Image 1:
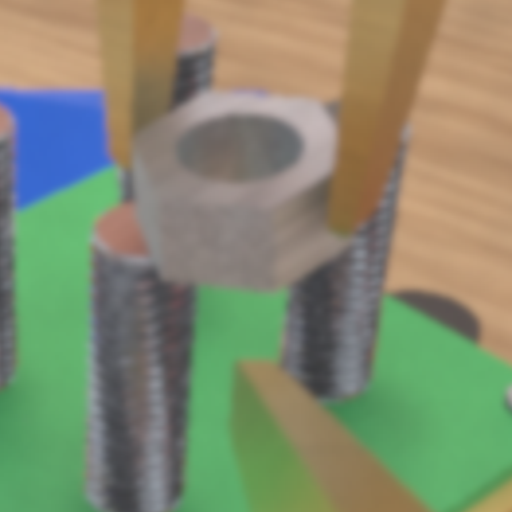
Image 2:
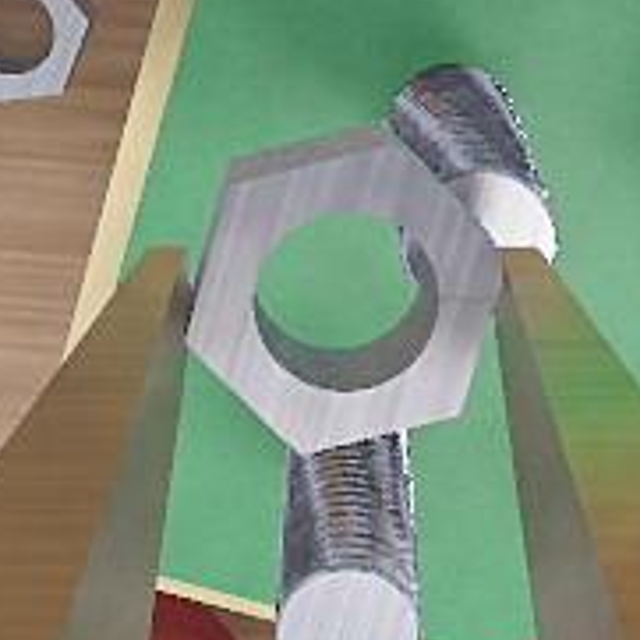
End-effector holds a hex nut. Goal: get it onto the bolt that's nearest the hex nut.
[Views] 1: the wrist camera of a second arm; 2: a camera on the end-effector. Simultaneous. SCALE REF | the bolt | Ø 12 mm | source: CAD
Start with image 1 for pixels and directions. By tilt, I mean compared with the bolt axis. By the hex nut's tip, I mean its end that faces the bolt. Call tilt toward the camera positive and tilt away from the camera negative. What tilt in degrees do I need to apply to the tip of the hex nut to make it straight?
+2.4°

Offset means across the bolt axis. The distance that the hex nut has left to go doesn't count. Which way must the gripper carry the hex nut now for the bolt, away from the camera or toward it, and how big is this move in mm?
Away from the camera, 4 mm.

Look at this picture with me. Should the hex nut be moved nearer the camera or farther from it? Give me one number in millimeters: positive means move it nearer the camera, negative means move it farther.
-4 mm

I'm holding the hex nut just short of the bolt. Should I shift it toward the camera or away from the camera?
I should shift it away from the camera.

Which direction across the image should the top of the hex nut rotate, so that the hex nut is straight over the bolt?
Right

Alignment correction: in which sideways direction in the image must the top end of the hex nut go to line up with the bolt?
Right

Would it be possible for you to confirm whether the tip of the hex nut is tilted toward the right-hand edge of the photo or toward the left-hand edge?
It is tilted toward the right-hand edge.

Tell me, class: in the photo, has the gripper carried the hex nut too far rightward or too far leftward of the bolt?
It has carried it too far rightward.
